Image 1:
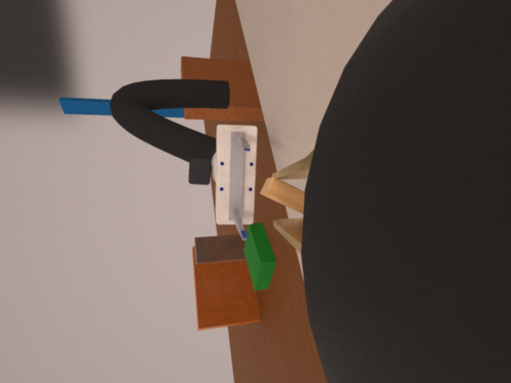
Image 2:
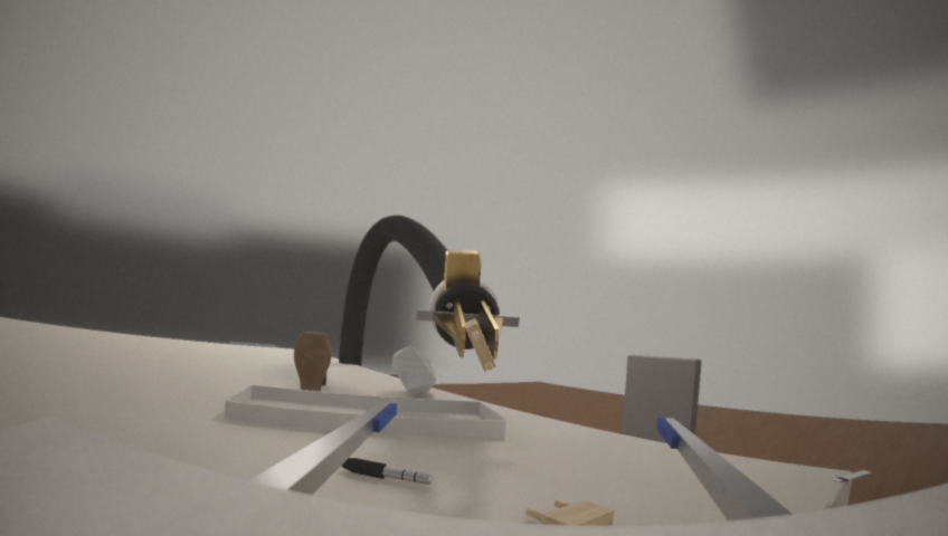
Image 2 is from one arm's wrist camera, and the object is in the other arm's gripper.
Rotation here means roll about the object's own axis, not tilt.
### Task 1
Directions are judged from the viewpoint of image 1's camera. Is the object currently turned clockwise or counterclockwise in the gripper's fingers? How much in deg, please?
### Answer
Clockwise, 27°
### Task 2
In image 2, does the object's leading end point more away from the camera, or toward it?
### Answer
Toward
